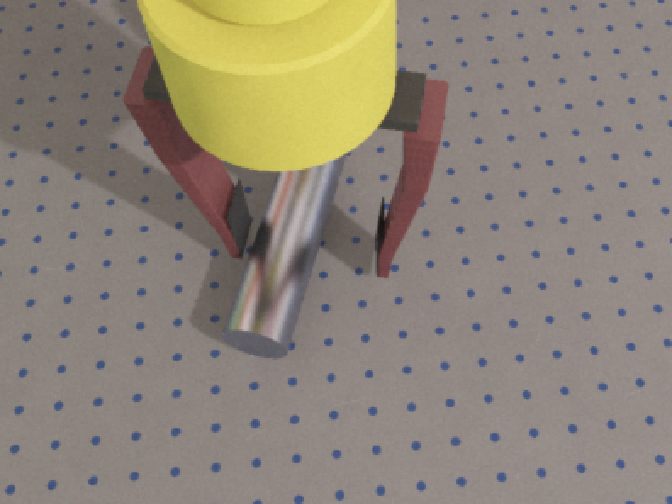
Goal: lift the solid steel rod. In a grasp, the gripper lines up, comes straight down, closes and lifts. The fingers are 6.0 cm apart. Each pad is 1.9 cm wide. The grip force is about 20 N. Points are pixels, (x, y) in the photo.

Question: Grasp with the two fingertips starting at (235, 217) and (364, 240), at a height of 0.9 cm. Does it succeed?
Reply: Yes
